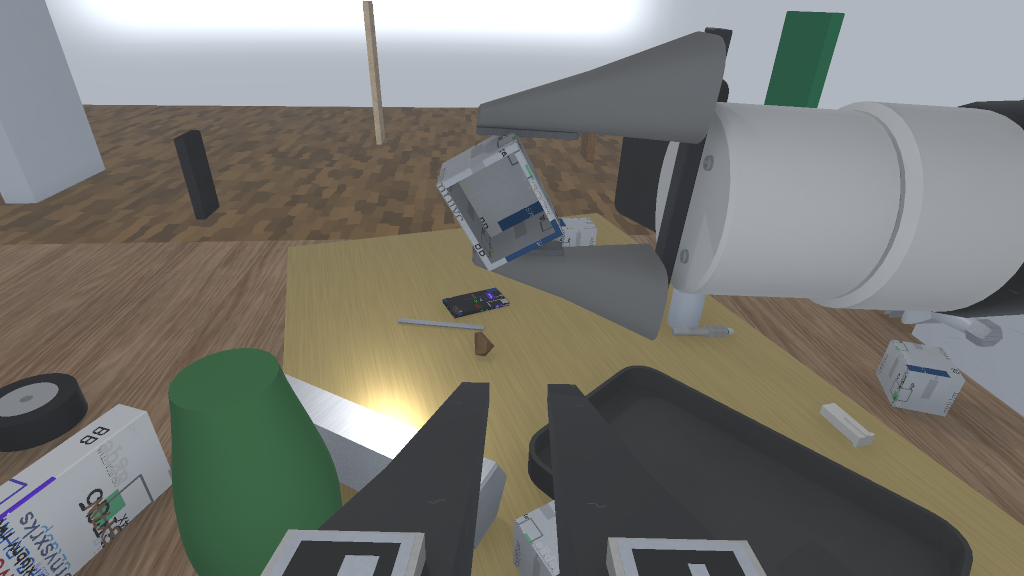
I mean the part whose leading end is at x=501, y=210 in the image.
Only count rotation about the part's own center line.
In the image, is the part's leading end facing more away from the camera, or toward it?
Toward
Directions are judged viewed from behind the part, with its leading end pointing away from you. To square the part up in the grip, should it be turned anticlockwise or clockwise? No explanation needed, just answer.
Anticlockwise
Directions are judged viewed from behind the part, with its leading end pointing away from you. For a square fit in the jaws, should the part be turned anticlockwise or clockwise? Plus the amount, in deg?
Anticlockwise, 31.4°
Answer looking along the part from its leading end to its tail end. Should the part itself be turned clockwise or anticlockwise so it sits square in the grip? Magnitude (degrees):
Clockwise, 31.4°
